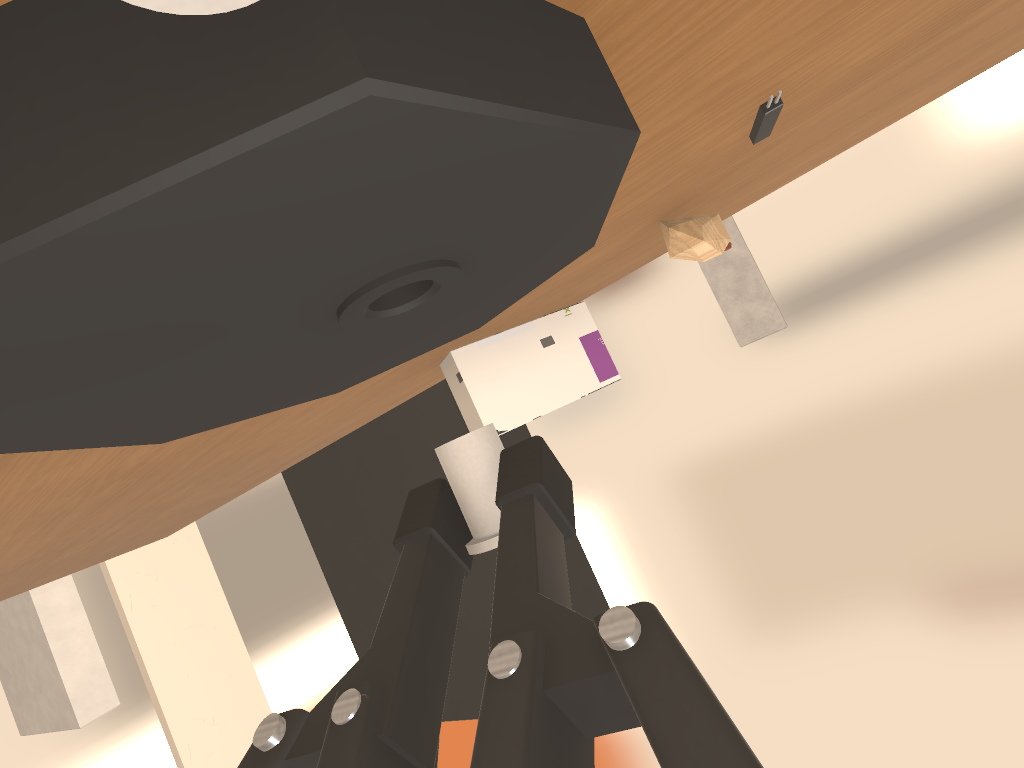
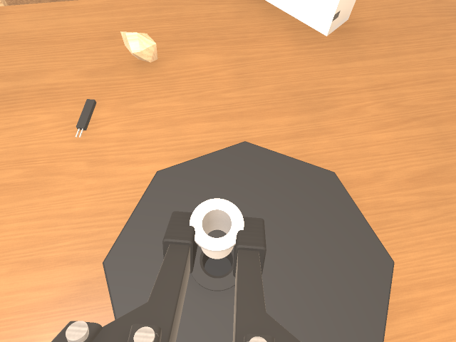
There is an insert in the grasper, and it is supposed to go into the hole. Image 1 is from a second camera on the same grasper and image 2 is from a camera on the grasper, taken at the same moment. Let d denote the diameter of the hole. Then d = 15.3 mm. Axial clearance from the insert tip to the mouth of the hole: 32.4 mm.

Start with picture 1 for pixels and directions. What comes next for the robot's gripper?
It's lined up and straight, so slide it straight in.
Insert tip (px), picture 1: (463, 435)
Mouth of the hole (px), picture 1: (403, 300)
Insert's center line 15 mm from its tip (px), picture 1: (492, 500)
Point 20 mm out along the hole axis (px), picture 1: (440, 383)
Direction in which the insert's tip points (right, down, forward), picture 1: [-0.41, -0.91, 0.07]
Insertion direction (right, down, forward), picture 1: [-0.41, -0.91, 0.07]
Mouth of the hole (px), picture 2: (217, 259)
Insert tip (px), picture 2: (217, 241)
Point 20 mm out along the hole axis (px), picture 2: (217, 249)
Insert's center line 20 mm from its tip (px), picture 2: (216, 225)
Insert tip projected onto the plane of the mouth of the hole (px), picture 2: (217, 259)
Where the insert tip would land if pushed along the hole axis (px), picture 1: (403, 300)
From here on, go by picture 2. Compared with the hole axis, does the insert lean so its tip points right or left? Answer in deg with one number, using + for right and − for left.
-0.2
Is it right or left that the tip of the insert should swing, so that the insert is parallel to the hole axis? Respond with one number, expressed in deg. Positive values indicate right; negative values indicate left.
0.2
